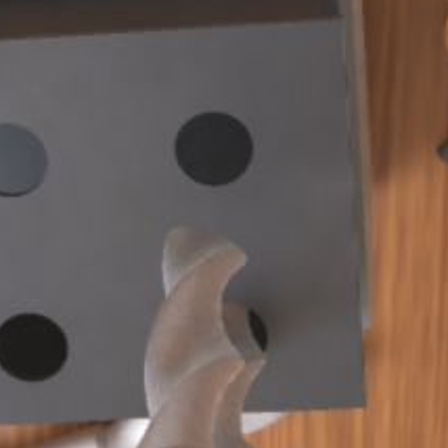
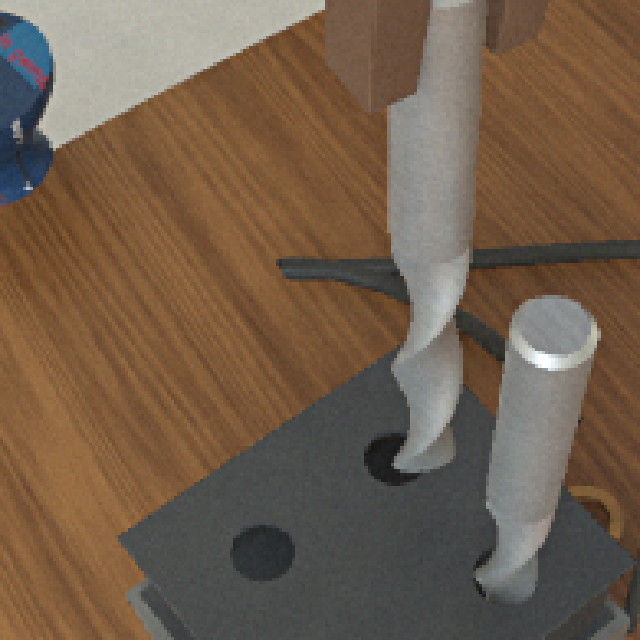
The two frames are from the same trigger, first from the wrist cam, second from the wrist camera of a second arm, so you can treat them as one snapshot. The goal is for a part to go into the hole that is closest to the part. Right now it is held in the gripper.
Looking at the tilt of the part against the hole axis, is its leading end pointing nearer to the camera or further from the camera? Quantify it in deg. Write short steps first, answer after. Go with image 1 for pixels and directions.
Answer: Leading end at (205, 248)
50 mm back along its center line: (189, 424)
If it were straight, that would be at (179, 446)
The difference has a component of 22.8 px nearer to the camera
At about 7.71 px/mm, that's 22.8 / 7.71 = 3.0 mm
Its tail end leans asin(3.0 / 50) = 3° that way, so its leading end points further from the camera
So: Further, 3°
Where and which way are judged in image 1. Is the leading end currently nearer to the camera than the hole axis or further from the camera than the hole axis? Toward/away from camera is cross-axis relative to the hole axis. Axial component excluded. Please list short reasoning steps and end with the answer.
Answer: Image 1: leading end at (205, 248), hole at (213, 149)
Image 2: leading end at (424, 458), hole at (395, 457)
Let g be the gap along the axis, d the offset away from image 1's camera, and s the offset to the right in image 1
s ≈ 0.8 mm
In image 1 it looks 15.1 mm out along the axis: 0.38 g + 0.92 d = 15.1
In image 2 it looks 0.0 mm out along the axis: 0.48 g - 0.77 d + 0.42 s = 0.0
Solving: g = 15.4 mm, d = 10.0 mm
So: Further
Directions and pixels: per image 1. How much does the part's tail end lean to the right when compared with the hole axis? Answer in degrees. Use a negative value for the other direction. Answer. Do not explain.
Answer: 1
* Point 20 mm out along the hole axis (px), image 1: (206, 200)
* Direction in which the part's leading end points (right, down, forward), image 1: [0.01, -0.15, 0.99]
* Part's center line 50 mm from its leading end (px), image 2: (429, 294)
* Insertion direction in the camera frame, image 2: [-0.05, 0.54, 0.84]
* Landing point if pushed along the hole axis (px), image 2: (422, 494)
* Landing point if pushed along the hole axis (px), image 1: (211, 205)
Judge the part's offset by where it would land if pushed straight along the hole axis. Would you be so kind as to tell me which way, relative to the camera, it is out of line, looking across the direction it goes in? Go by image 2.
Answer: Toward the camera
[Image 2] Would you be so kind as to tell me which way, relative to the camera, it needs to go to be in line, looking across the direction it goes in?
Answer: Away from the camera
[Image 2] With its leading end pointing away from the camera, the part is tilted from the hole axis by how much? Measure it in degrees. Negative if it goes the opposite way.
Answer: -3
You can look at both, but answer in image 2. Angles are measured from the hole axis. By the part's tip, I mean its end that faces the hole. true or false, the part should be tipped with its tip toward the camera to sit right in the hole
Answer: false
